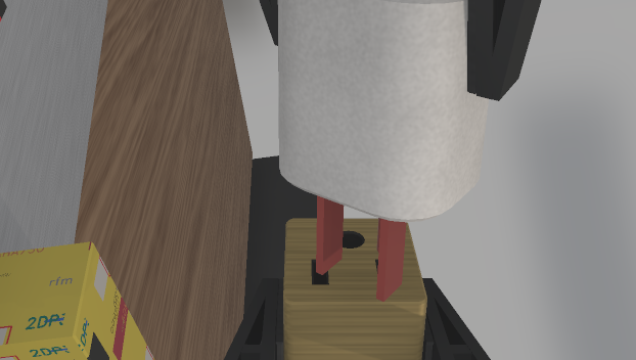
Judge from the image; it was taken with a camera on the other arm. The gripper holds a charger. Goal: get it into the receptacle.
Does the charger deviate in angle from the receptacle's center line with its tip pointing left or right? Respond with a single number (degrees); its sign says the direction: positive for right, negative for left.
0
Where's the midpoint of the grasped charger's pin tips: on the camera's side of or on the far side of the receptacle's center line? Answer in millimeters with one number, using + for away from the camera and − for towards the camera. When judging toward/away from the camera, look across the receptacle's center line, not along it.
-9.4
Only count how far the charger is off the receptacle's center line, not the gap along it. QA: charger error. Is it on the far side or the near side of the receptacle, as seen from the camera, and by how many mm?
Near side, 9.4 mm
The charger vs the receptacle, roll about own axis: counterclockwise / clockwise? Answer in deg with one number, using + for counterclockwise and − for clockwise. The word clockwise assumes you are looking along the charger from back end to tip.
-37
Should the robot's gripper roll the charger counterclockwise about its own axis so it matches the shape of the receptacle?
yes
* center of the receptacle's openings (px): [351, 256]
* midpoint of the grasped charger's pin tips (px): [373, 266]
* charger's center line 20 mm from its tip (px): [378, 169]
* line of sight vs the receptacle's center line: 55°
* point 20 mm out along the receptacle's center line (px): [354, 167]
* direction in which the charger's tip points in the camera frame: [-0.01, 0.92, 0.39]
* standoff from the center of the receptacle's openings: 4.7 mm
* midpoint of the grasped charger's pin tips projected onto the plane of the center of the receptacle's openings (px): [372, 286]
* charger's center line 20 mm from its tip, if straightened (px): [378, 170]
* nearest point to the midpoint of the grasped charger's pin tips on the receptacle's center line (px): [351, 236]
